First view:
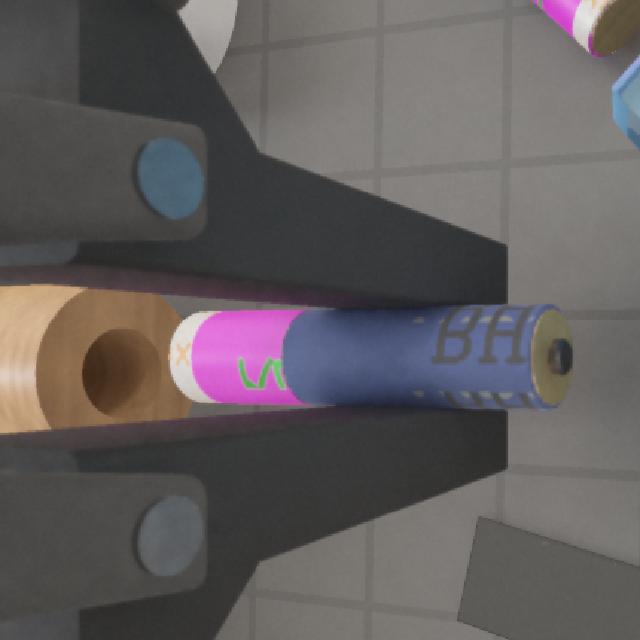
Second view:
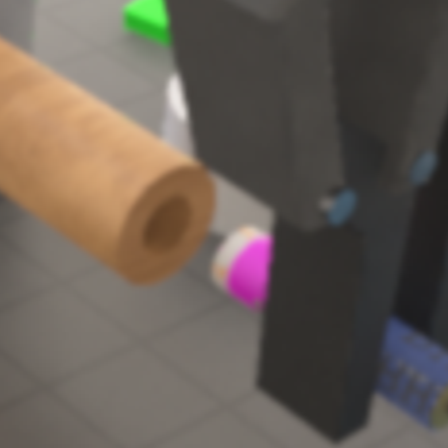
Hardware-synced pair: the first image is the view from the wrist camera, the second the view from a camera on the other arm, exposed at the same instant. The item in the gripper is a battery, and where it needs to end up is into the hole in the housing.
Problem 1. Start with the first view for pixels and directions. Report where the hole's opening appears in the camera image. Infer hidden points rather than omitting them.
(123, 373)
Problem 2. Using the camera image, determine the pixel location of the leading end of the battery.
(204, 357)
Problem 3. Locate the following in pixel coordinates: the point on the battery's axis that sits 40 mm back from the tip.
(517, 357)
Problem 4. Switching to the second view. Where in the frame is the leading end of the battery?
(235, 256)
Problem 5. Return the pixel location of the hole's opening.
(167, 226)
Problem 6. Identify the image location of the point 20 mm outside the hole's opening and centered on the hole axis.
(255, 285)
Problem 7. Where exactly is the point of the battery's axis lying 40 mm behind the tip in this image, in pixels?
(431, 387)
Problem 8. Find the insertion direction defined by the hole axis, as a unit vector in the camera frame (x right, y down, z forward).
[-0.66, -0.49, 0.58]
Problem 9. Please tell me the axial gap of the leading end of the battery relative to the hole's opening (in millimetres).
13 mm
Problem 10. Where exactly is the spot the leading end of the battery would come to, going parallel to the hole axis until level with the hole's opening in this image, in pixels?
(176, 217)
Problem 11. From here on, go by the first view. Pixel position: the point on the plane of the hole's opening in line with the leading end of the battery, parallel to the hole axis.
(117, 357)
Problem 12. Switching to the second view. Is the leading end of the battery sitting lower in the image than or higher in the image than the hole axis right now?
Higher
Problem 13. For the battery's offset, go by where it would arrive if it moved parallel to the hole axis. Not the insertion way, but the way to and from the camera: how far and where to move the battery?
1 mm closer to the camera
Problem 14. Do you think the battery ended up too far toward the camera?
No
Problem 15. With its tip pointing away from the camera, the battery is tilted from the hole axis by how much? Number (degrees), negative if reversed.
0
